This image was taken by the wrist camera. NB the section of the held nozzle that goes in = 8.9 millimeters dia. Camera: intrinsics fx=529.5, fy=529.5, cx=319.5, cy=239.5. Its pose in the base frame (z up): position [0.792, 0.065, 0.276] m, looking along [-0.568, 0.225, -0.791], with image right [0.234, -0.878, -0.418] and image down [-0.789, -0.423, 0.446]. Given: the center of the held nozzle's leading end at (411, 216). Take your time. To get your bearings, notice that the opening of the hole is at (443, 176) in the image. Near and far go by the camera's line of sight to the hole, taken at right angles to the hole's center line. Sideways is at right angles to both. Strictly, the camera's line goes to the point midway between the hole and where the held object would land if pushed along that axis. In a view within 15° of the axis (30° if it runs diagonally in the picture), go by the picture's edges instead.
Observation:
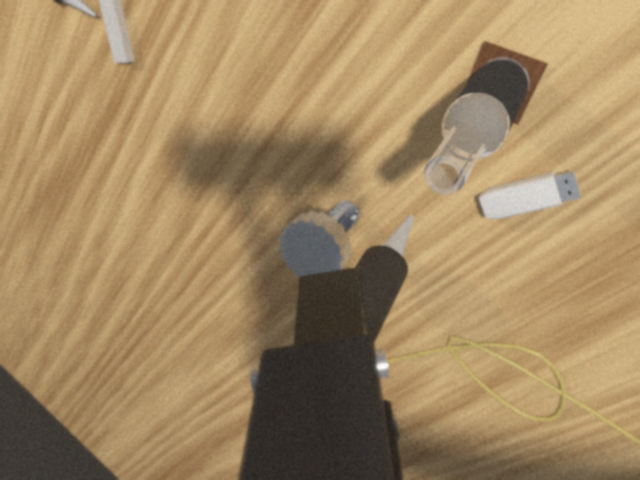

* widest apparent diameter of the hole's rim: 29 px
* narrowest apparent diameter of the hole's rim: 25 px
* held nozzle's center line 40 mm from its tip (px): (371, 289)
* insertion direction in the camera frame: [0.44, -0.51, 0.74]
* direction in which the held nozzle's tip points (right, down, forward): [0.41, -0.55, 0.73]
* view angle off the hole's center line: 29 degrees
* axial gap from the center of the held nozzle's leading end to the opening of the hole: 10.0 mm
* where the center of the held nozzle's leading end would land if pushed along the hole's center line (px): (419, 203)
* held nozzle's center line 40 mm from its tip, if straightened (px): (367, 283)
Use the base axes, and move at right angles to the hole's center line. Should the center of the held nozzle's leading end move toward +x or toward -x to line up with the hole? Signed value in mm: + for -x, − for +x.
-13.5
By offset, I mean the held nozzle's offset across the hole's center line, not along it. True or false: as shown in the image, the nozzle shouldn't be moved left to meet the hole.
True
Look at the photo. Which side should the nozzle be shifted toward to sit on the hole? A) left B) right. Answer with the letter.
B
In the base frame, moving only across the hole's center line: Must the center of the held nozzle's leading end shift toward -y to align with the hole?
yes
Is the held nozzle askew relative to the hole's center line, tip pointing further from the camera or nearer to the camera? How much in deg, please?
nearer, 2 degrees
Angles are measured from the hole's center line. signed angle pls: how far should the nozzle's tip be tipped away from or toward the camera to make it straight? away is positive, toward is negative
+2°
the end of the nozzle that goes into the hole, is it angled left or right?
left
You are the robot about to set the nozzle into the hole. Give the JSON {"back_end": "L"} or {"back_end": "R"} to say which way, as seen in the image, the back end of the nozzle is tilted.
{"back_end": "R"}
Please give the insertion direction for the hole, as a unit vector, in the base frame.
[0.08, 0.00, -1.00]
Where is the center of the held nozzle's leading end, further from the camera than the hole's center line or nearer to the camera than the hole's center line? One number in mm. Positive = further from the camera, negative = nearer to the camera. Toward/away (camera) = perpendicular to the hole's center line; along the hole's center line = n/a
+14.0
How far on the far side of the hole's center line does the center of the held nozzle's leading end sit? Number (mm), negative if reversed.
+14.0
